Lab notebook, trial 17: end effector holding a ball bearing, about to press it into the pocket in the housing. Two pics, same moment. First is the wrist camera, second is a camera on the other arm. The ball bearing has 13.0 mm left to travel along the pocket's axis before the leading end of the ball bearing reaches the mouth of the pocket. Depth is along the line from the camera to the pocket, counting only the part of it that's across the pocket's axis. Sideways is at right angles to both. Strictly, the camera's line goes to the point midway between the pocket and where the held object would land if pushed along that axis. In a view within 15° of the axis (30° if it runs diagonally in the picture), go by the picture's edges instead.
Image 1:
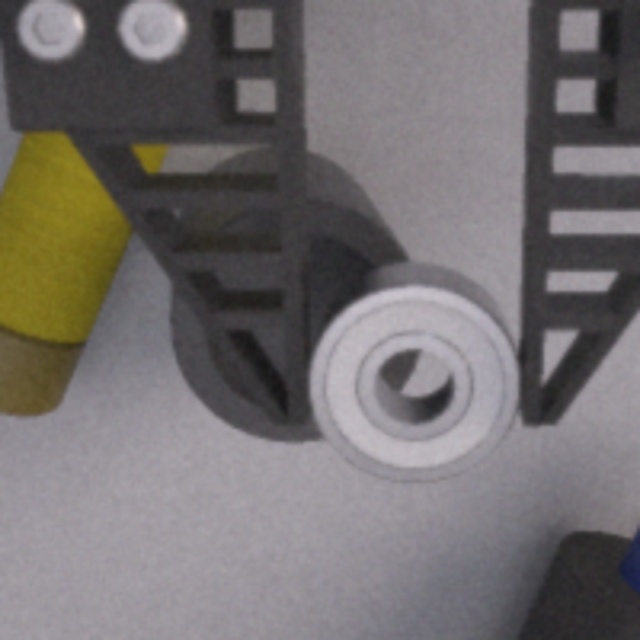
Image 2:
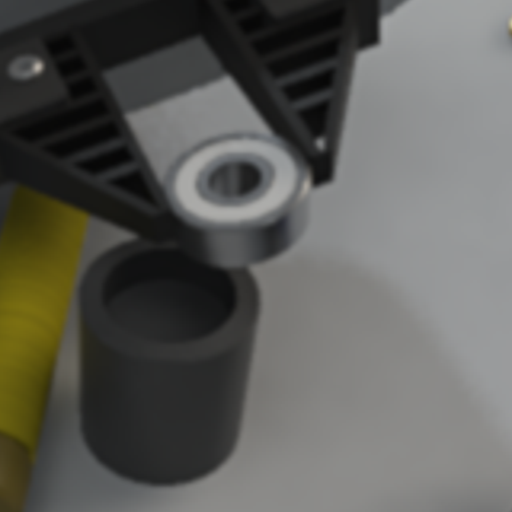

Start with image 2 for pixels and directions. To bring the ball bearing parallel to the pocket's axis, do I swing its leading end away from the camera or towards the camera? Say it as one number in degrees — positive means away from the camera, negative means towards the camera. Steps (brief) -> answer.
If it were straight, the ball bearing would be seen about 48° from end-on
It's seen about 45° from end-on
Its back end leans 48 - 45 = 3° towards the camera, so its leading end points away from the camera
Answer: -3

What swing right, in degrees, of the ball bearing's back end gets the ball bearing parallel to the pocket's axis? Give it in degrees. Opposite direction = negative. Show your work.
Leading end at (239, 215)
10 mm back along its center line: (233, 165)
If it were straight, that would be at (246, 162)
The difference has a component of 12.5 px left
At about 7.39 px/mm, that's 12.5 / 7.39 = 1.7 mm
Its back end leans asin(1.7 / 10) = 10° that way, so its leading end points right
Answer: 10

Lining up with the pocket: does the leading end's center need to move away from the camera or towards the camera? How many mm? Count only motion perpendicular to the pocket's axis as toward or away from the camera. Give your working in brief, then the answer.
Image 2: leading end at (239, 215), pocket at (168, 293)
Image 1: leading end at (414, 360), pocket at (301, 326)
Let g be the gap along the axis, d the offset away from image 2's camera, and s the offset to the right in image 2
s ≈ 9.0 mm
In image 2 it looks 12.0 mm out along the axis: 0.7 g + 0.72 d - 0.03 s = 12.0
In image 1 it looks 6.3 mm out along the axis: 0.33 g - 0.74 d + 0.59 s = 6.3
Solving: g = 13.0 mm, d = 4.4 mm
Answer: 4.4 mm towards

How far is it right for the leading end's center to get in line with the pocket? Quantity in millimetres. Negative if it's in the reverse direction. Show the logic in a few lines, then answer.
Leading end at (239, 215), pocket at (168, 293)
Gap along the axis ≈ 13.0 mm
Pushed straight in, it lands at (230, 278)
Its miss has a component of 59.9 px right
Scale that way ≈ 6.65 px/mm
Offset = 59.9 / 6.65 = 9.0 mm
Answer: -9.0
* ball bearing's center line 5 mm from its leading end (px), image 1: (414, 378)
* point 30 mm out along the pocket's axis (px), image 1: (334, 437)
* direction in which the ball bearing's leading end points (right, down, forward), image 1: [0.01, -0.33, 0.94]
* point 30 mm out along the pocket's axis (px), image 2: (180, 138)
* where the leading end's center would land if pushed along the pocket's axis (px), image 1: (393, 320)
